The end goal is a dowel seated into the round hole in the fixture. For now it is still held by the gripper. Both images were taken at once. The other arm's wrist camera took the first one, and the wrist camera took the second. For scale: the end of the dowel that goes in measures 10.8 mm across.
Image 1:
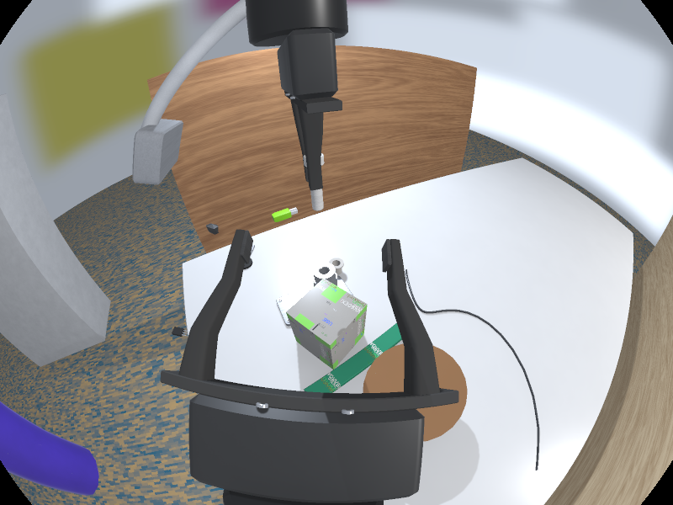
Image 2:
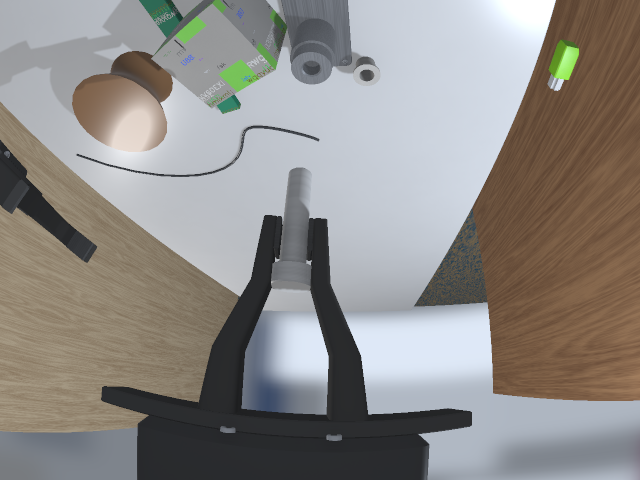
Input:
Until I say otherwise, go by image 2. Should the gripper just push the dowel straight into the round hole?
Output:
Yes. It's lined up and straight, so guide it straight in.

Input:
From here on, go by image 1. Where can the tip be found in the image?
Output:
(318, 208)

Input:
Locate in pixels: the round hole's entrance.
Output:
(324, 270)

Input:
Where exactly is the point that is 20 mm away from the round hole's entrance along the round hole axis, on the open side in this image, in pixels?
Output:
(322, 258)

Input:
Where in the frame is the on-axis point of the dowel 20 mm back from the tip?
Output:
(316, 190)

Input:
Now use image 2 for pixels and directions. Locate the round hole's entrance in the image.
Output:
(311, 68)

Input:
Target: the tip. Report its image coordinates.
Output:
(300, 173)

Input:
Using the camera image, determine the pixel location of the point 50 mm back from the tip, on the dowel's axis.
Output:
(291, 277)

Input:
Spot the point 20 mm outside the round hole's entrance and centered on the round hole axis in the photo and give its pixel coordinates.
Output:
(309, 86)

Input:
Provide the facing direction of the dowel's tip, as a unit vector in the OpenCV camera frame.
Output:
[0.04, -0.91, 0.41]

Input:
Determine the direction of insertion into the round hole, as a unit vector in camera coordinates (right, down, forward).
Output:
[0.04, -0.91, 0.41]

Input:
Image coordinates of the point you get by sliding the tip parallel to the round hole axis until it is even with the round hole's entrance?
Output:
(311, 68)

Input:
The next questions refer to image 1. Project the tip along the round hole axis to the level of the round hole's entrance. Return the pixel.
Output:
(324, 270)

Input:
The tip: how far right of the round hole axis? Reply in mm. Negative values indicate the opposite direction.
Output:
0
